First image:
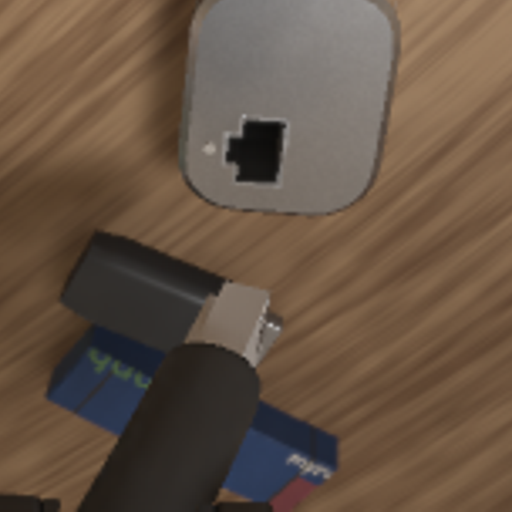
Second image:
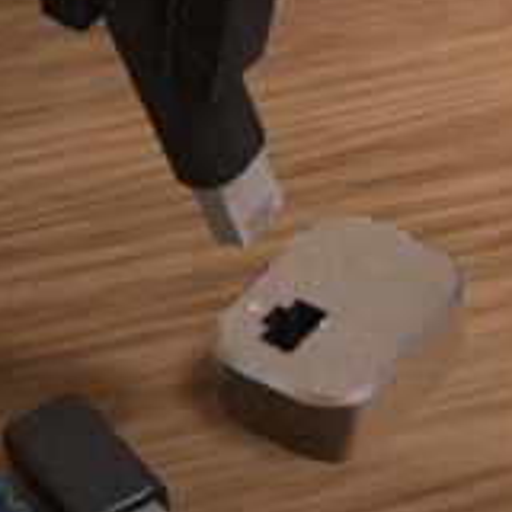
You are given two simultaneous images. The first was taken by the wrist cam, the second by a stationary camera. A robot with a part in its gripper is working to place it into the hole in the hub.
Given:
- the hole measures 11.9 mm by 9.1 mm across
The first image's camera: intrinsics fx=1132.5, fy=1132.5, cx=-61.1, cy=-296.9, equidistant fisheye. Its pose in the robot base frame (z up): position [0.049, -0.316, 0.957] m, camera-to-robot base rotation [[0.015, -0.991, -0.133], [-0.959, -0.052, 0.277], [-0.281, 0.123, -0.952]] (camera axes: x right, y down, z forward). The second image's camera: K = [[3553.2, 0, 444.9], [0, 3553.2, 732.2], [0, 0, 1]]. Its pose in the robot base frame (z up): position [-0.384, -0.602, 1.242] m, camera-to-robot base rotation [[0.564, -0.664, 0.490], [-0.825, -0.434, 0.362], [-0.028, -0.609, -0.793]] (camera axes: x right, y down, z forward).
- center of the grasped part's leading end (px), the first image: (244, 314)
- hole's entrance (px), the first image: (260, 152)
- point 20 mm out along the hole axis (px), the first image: (256, 216)
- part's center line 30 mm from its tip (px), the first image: (171, 463)
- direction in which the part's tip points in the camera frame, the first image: [0.49, -0.22, 0.84]
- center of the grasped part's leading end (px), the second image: (250, 221)
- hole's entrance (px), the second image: (293, 326)
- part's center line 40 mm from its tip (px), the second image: (170, 40)
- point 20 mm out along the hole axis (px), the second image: (286, 244)
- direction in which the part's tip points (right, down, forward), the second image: [0.28, 0.62, 0.74]
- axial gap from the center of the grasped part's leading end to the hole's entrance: 32.7 mm
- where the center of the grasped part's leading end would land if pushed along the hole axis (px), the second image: (263, 357)
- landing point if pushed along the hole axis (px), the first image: (253, 197)
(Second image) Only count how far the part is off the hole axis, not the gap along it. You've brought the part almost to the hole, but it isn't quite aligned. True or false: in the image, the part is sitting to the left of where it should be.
True
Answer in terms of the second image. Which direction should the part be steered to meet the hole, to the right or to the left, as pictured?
It should be steered to the right.
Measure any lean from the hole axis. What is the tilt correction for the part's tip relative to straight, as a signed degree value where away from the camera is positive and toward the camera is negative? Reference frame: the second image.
+4°
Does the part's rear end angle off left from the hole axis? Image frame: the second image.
yes
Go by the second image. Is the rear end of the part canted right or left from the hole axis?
left
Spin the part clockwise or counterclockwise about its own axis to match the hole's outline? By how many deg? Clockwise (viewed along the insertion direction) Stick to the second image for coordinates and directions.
clockwise, 1°
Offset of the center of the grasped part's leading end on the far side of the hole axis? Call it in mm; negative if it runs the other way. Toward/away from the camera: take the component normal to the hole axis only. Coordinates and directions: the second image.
-6.8
